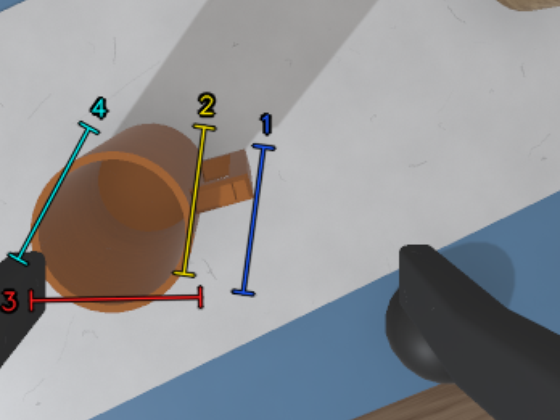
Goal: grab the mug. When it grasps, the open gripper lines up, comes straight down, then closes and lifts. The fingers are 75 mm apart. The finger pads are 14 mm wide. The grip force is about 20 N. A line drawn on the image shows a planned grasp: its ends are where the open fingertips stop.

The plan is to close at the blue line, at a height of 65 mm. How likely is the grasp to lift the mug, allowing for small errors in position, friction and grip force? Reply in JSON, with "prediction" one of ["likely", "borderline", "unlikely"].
{"prediction": "unlikely"}
